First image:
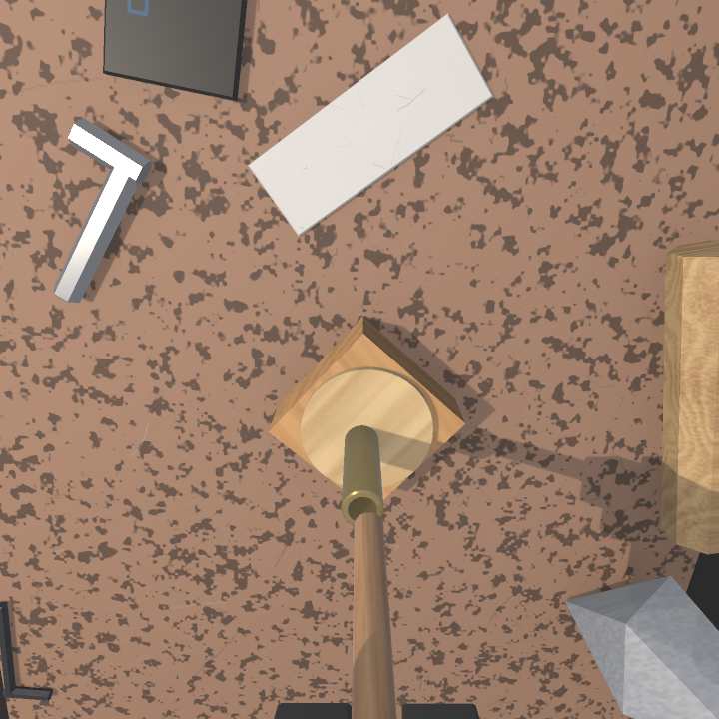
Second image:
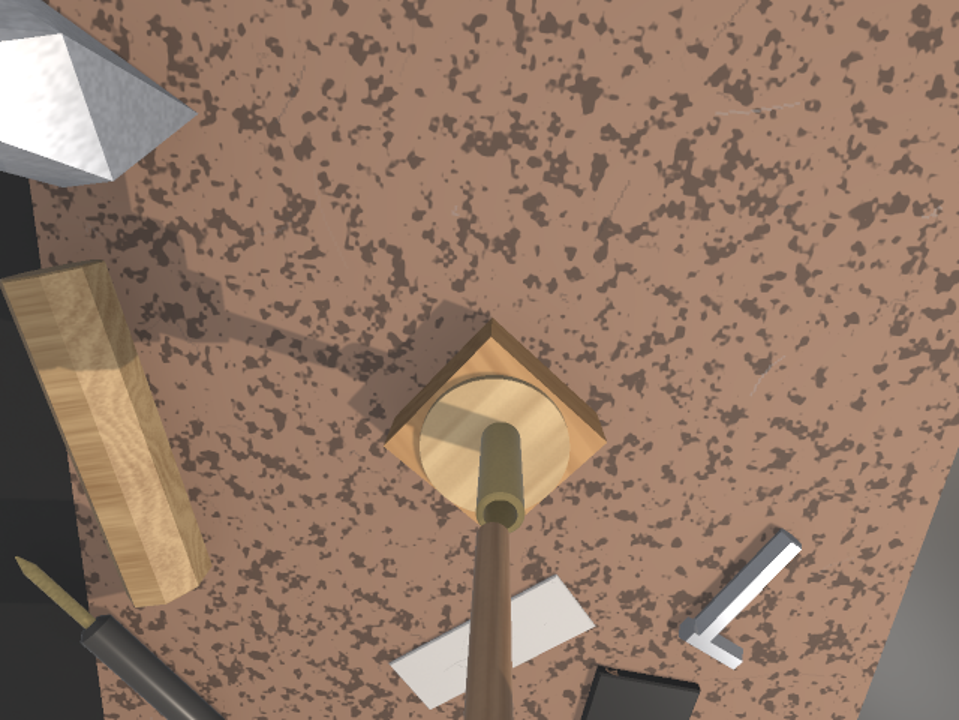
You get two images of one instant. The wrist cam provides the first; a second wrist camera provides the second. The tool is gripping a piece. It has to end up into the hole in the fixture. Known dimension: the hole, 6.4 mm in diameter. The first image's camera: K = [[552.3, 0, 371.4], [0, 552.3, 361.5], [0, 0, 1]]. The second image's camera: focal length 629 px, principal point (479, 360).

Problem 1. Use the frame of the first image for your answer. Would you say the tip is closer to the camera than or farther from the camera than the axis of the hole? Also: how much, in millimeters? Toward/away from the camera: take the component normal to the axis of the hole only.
closer, 0.6 mm

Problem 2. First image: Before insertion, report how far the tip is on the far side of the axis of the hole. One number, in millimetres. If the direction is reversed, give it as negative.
-0.6

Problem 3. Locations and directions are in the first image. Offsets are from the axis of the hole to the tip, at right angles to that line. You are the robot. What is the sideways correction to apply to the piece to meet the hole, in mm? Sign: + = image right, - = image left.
-1.3 mm

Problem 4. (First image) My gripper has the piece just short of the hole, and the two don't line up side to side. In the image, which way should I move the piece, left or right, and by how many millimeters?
Left, 1.3 mm
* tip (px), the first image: (368, 525)
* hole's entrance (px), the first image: (362, 510)
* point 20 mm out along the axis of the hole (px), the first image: (363, 575)
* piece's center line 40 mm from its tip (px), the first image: (373, 706)
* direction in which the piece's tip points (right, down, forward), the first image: [-0.02, -0.33, 0.94]
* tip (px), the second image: (492, 536)
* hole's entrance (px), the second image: (500, 514)
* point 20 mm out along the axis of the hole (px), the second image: (499, 586)
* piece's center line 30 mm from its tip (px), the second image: (489, 670)
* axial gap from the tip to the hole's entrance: 6.1 mm
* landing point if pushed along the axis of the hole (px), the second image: (493, 517)
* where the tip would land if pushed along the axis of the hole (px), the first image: (368, 507)

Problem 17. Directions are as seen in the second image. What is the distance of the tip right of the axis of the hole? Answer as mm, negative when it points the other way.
-1.3

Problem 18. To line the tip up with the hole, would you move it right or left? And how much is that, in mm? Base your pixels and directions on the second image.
right, 1.3 mm

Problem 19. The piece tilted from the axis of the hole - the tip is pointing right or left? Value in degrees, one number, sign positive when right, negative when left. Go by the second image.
0
